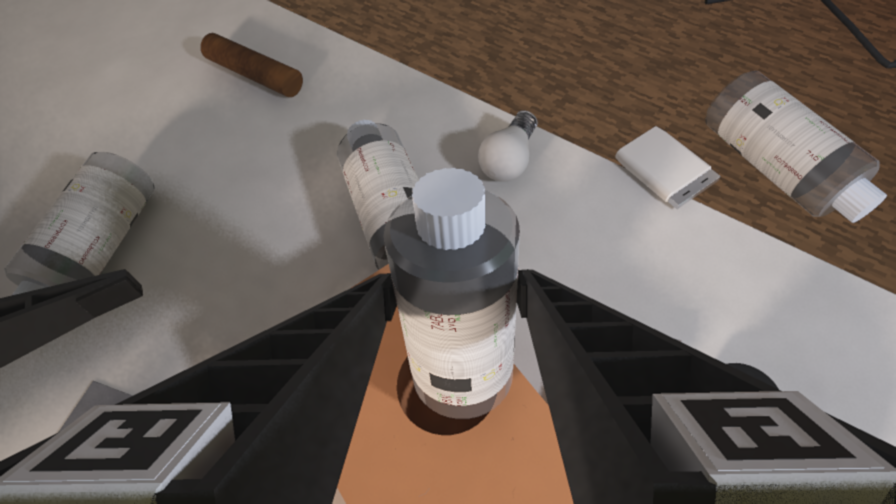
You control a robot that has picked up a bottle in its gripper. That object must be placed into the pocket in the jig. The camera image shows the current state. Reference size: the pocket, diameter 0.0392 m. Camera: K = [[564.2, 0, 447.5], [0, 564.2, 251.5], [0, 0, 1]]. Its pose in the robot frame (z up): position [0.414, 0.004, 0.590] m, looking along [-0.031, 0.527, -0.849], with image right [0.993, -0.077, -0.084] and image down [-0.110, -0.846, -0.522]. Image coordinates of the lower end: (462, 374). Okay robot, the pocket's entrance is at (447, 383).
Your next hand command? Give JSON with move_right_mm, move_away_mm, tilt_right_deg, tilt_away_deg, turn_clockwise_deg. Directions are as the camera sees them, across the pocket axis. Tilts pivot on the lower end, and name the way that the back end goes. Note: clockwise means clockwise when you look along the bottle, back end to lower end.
{"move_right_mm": -6.6, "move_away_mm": 0.0, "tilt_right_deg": -3, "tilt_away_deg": -10, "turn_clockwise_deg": 0}
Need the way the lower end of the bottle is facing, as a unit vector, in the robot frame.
[-0.04, -0.18, -0.98]
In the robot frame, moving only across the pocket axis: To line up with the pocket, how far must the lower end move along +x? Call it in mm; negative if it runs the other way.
-6.6
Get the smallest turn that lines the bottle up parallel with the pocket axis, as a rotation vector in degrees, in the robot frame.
[11, -2, 0]
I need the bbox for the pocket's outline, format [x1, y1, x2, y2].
[396, 336, 498, 435]
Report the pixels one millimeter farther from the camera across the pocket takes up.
2.5
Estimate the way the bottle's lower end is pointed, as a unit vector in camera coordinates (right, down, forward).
[0.06, 0.67, 0.74]
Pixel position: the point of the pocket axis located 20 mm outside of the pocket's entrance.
(442, 365)
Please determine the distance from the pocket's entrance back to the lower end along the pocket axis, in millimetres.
5.5 mm
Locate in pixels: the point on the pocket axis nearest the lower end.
(445, 378)
